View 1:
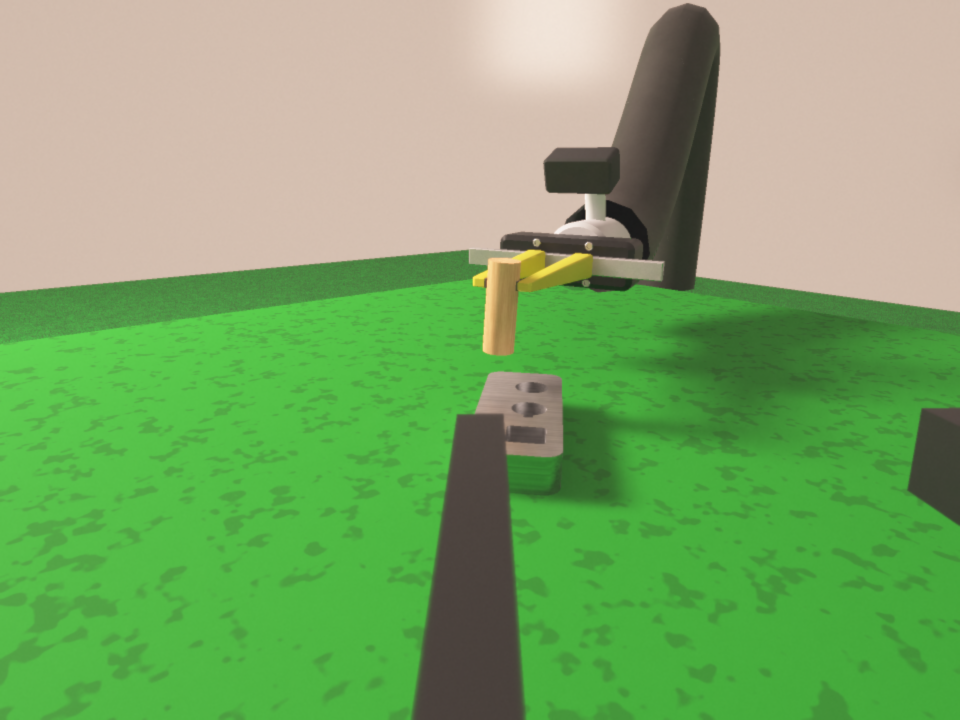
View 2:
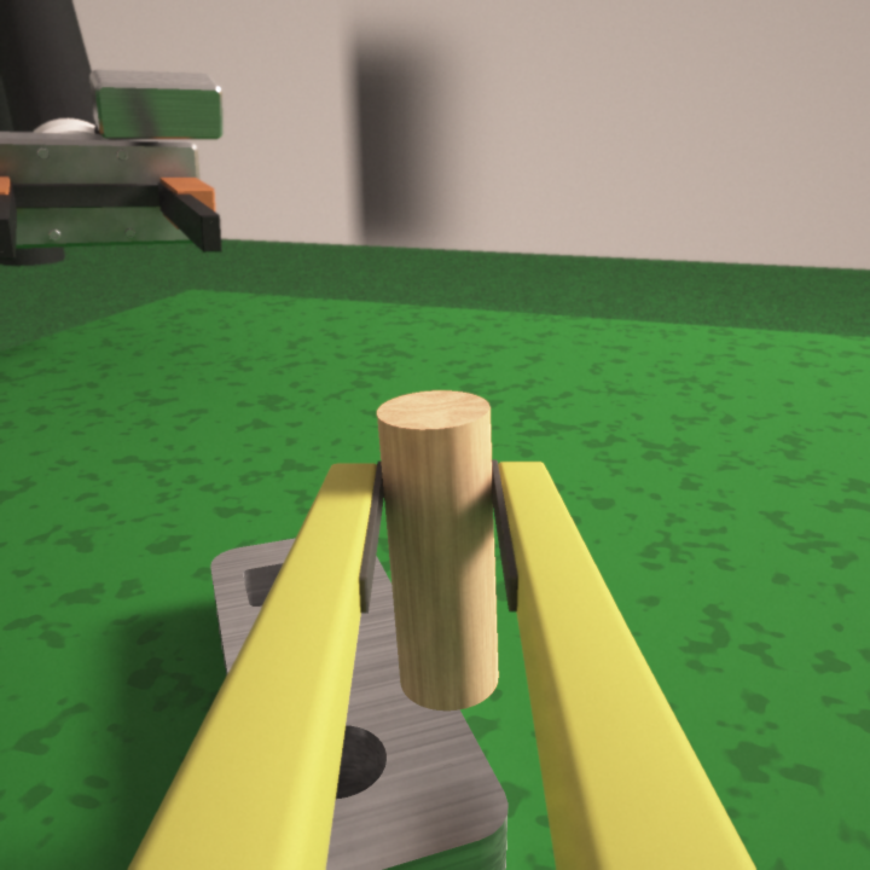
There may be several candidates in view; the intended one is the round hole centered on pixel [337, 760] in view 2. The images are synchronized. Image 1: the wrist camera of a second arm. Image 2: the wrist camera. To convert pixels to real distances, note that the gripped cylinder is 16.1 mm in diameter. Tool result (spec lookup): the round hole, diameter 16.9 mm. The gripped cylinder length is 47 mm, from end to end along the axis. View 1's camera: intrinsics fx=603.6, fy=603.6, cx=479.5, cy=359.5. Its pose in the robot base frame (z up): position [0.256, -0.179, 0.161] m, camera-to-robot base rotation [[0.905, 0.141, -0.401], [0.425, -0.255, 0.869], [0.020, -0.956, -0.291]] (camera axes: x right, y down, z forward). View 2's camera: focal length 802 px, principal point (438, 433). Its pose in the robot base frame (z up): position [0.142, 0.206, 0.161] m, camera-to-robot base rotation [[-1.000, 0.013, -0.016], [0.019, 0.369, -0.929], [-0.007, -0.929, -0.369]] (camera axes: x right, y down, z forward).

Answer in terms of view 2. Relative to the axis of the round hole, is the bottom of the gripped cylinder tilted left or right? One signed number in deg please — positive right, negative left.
2.6

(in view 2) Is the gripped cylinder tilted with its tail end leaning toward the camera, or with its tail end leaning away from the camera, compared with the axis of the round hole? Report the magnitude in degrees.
away, 0.5°

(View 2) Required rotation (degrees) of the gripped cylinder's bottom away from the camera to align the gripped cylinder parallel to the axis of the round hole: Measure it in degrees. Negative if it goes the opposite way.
0.5

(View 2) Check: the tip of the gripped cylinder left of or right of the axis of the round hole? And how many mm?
right, 19 mm

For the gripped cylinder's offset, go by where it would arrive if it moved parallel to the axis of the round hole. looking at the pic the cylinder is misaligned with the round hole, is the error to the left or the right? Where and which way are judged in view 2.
to the right

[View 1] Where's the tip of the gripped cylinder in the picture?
(498, 350)

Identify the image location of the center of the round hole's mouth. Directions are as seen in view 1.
(531, 387)

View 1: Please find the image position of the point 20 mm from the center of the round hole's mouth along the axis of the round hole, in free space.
(533, 350)

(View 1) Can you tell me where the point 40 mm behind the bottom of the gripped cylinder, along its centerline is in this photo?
(503, 274)

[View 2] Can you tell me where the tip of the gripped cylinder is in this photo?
(449, 677)

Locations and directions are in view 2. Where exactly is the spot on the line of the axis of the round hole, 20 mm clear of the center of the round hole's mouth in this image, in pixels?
(330, 664)

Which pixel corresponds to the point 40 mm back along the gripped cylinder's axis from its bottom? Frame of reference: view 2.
(435, 453)

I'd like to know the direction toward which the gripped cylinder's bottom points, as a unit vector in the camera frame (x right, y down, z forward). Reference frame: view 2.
[0.05, 0.93, 0.36]

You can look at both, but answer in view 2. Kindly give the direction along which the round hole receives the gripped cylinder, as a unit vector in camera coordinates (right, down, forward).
[0.01, 0.93, 0.37]

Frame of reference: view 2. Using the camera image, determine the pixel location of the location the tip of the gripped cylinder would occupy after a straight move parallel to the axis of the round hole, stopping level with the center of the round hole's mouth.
(449, 757)

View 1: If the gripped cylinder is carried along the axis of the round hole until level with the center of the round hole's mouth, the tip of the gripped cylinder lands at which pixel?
(497, 381)
